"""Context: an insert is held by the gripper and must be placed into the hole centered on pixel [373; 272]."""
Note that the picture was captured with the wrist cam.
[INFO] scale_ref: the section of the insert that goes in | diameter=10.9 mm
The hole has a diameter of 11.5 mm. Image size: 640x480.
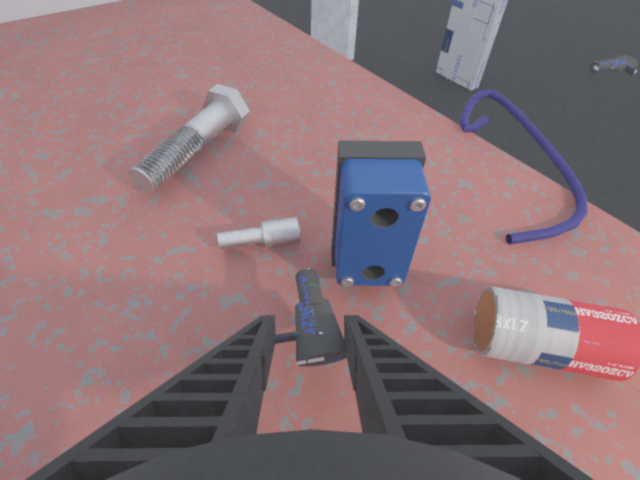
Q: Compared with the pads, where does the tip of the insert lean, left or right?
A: Left

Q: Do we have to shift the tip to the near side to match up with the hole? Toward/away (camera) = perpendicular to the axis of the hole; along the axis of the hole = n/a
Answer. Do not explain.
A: No

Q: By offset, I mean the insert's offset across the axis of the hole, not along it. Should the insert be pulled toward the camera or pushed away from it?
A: pushed

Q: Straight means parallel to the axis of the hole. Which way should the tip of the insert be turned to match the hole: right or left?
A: Right

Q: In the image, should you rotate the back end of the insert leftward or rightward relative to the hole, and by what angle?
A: Leftward, 10°
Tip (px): (306, 274)
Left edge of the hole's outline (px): (362, 273)
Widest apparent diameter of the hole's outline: 23 px
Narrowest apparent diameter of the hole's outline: 13 px
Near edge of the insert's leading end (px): (305, 268)
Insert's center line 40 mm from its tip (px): (321, 352)
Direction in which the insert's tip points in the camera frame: [-0.18, -0.74, 0.64]
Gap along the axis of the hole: 5.4 mm
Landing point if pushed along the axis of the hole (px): (306, 265)
